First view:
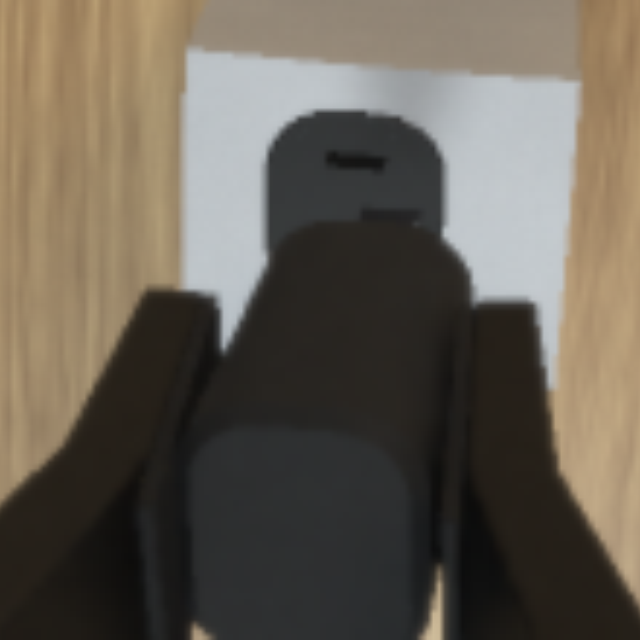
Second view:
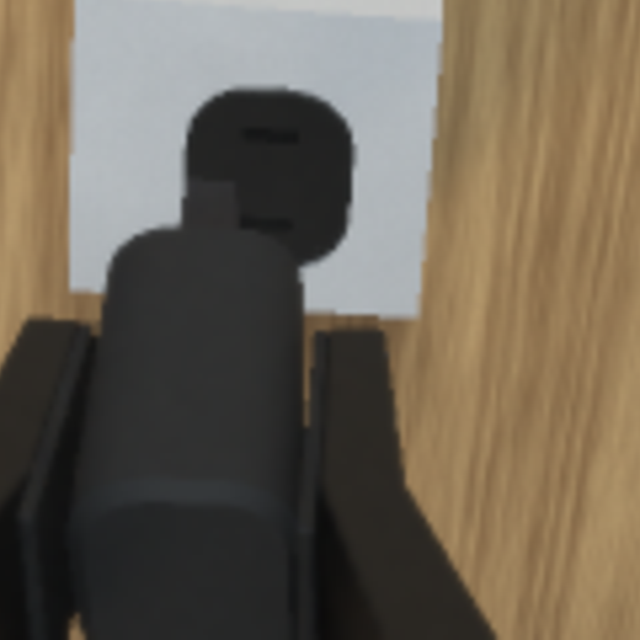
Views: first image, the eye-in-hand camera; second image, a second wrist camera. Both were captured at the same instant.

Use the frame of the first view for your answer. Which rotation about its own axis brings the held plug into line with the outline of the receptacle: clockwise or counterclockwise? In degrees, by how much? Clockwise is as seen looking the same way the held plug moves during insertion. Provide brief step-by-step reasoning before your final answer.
Across its tip, its midline runs from [364, 264] to [421, 267]
Matched to the receptacle, that would run from [364, 262] to [421, 268]
So it's rolled about 4° counterclockwise
Answer: clockwise, 4 degrees
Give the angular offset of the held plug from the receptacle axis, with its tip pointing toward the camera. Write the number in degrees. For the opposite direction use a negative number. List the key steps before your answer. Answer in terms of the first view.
Tip at [393, 265]
50 mm back along its center line: [323, 479]
If it were straight, that would be at [353, 531]
The difference has a component of 43.7 px toward the camera
At about 8.63 px/mm, that's 43.7 / 8.63 = 5.1 mm
Its rear end leans asin(5.1 / 50) = 6° that way, so its tip points away from the camera
Answer: -6
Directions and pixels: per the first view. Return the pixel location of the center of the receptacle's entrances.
[354, 208]
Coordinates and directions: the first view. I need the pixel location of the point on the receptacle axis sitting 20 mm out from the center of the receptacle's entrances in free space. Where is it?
[337, 293]
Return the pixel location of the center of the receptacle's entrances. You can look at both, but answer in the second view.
[267, 181]
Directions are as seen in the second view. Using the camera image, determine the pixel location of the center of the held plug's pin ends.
[213, 227]
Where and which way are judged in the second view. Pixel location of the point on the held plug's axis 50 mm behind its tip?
[193, 505]
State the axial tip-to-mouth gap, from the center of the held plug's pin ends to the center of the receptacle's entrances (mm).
13.4 mm
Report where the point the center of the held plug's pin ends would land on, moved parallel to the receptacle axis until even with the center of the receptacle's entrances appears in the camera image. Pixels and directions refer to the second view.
[223, 179]
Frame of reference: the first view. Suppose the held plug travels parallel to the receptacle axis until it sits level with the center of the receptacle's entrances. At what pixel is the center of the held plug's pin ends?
[401, 210]
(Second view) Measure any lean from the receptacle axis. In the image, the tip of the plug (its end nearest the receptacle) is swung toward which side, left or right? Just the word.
left
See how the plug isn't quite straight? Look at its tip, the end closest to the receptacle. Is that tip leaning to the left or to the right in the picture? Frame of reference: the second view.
Left
